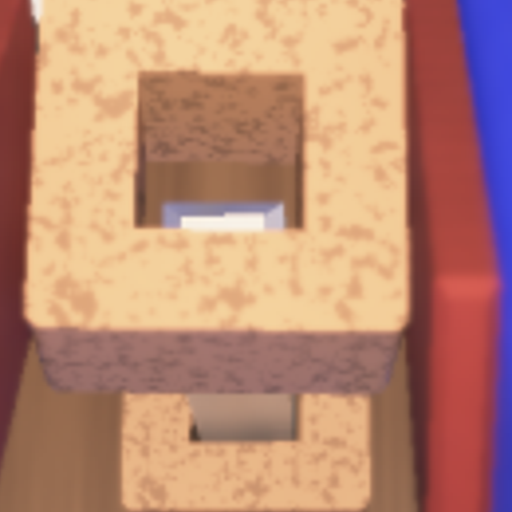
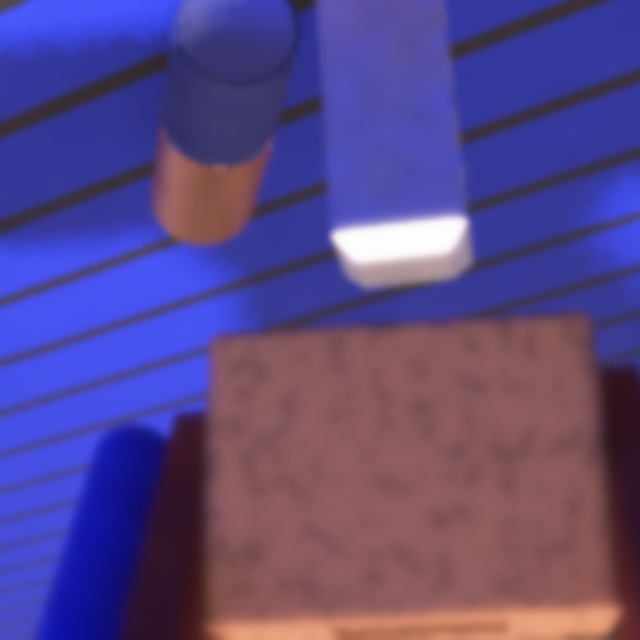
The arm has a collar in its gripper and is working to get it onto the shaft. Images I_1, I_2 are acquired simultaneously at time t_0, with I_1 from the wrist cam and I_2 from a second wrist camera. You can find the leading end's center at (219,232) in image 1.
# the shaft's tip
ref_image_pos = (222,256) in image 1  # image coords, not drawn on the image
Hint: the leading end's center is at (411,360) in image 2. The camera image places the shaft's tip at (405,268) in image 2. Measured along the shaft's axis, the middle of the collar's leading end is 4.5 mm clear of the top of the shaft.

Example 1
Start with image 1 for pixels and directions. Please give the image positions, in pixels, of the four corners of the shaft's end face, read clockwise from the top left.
(180,215), (264,215), (264,297), (179,297)
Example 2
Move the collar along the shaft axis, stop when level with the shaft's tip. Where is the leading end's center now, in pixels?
(224,255)
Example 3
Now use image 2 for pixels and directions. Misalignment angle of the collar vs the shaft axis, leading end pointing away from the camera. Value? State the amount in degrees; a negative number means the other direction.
-3
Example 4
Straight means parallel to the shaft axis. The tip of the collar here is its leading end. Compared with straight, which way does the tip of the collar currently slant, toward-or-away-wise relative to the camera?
Toward the camera
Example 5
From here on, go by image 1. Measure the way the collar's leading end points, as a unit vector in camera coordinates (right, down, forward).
[-0.03, 0.37, 0.93]
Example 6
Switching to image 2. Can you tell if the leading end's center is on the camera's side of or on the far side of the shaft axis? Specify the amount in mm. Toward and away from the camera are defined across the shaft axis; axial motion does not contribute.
0.0 mm
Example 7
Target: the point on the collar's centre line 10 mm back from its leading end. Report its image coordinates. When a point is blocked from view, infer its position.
(421,587)
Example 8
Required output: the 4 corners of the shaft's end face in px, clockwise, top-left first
(355,259), (448,249), (453,277), (365,287)
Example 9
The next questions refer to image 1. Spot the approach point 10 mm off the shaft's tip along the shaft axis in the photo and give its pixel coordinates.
(212,202)
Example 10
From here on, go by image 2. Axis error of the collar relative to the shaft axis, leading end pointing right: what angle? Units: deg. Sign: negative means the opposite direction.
3
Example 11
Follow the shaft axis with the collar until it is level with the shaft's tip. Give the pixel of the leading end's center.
(403,269)
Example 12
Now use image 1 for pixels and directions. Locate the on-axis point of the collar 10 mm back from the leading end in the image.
(220,163)
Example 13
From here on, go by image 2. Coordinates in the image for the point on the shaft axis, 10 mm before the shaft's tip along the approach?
(424,479)
